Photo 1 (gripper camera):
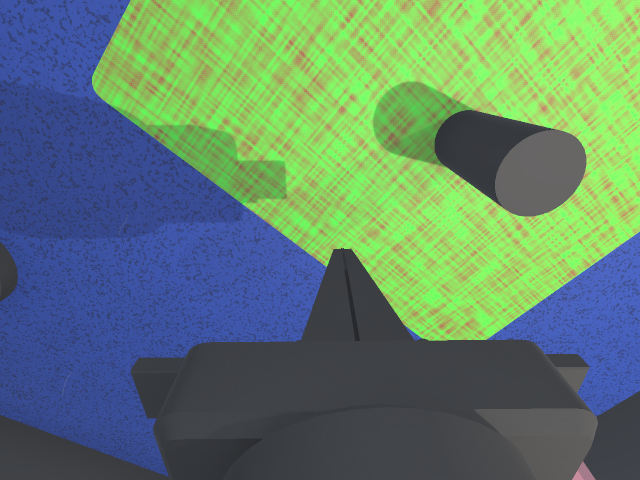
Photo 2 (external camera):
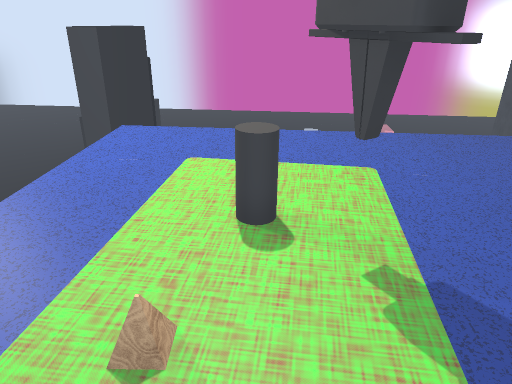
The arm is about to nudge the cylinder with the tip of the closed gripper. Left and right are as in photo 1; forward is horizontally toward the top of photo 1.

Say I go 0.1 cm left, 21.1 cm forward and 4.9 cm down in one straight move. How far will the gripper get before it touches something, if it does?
All the way
